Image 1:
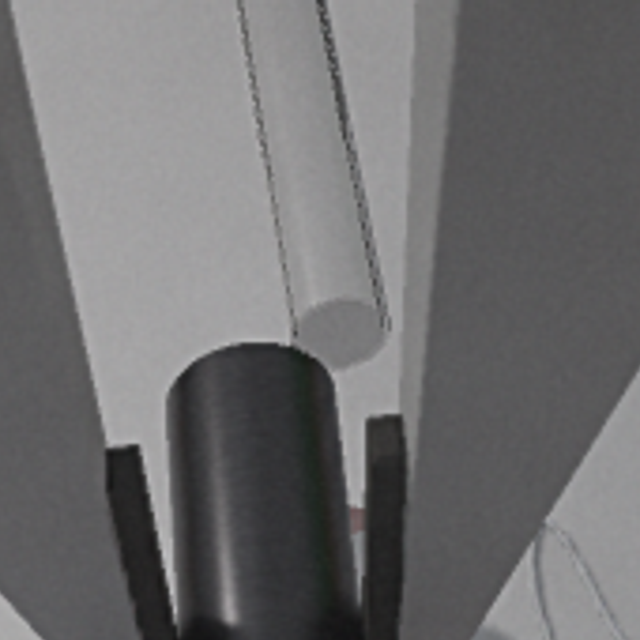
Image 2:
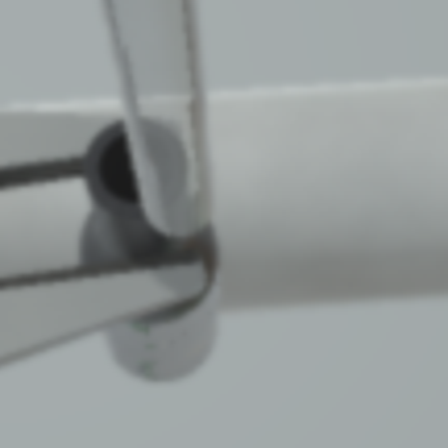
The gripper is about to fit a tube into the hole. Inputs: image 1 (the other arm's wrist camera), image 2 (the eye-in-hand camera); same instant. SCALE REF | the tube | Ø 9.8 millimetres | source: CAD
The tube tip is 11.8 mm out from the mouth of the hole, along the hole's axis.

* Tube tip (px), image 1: (339, 335)
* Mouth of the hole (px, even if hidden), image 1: (250, 402)
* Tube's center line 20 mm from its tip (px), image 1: (312, 182)
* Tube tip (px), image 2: (179, 201)
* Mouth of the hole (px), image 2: (135, 167)
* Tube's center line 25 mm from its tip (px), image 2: (170, 140)
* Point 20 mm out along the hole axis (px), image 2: (128, 126)
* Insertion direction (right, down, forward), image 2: [0.12, 0.31, 0.94]
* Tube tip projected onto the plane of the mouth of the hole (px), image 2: (181, 222)
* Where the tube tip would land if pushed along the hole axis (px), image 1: (351, 431)

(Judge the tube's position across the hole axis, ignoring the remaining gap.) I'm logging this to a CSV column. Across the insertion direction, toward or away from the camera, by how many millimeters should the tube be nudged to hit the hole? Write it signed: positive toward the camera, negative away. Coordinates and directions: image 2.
-8.9

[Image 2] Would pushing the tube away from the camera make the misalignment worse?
No

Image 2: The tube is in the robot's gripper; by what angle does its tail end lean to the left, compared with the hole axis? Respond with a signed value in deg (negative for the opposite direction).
1

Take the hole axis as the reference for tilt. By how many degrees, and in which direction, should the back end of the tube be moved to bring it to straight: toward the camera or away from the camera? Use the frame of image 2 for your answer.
3°, toward the camera

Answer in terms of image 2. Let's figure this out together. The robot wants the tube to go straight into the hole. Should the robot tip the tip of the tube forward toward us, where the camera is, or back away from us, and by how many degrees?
Back away from us, 3 degrees.

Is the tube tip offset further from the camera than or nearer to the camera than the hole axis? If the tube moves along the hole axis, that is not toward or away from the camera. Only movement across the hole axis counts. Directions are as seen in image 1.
Further

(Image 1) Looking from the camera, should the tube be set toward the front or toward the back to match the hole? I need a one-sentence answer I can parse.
It should be set toward the front.

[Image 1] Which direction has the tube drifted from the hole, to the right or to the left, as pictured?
It has drifted to the right.
